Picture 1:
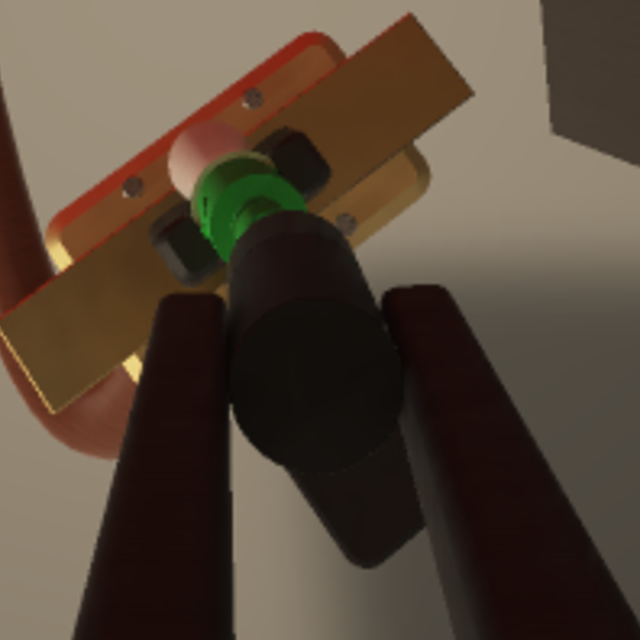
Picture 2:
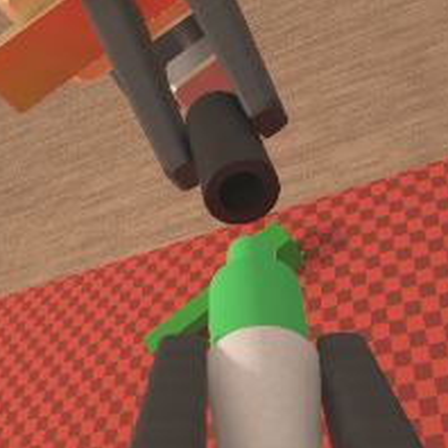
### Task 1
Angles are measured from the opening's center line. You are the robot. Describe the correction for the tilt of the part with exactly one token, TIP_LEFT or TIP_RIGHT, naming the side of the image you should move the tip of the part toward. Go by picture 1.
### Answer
TIP_LEFT

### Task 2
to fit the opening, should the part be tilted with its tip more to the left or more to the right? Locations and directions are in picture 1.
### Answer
left

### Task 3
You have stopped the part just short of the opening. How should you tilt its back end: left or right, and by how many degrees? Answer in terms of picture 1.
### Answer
Right, 8°

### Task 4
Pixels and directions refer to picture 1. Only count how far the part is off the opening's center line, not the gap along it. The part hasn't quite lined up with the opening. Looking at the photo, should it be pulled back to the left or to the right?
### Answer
It should be pulled back to the right.

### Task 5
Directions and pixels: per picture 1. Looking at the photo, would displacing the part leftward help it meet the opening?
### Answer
No

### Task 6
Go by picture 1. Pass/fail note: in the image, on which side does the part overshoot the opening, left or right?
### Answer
Left

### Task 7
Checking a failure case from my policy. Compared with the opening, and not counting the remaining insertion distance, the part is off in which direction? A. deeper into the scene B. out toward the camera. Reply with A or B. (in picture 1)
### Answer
A
